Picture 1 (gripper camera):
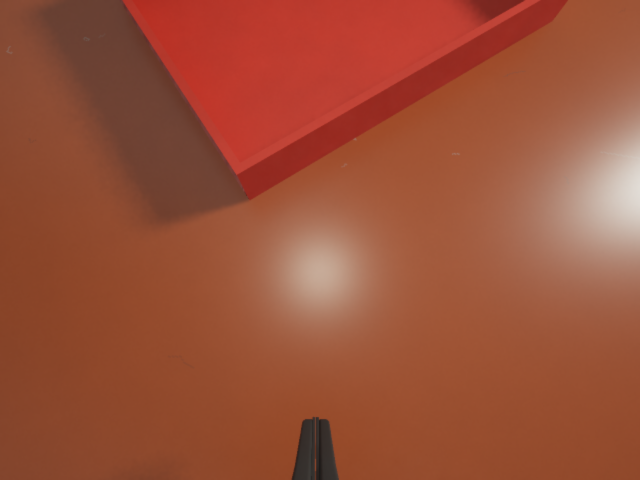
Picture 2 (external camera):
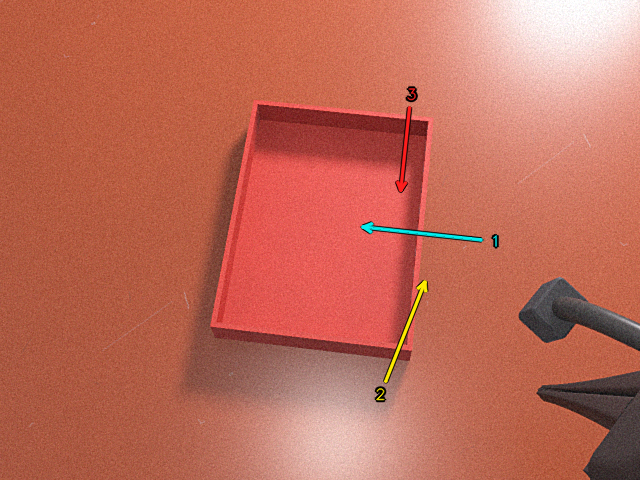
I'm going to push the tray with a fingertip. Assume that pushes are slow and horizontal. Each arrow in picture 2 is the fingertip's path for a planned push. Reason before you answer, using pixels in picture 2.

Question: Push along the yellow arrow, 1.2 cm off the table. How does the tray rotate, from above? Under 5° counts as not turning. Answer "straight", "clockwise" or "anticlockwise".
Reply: Center of mass: (328, 227)
Path: (385, 381) to (424, 282)
Looking along the push, its line passes 9.1 cm right of the center of mass.
Pushing on the right turns it counterclockwise.
Answer: anticlockwise
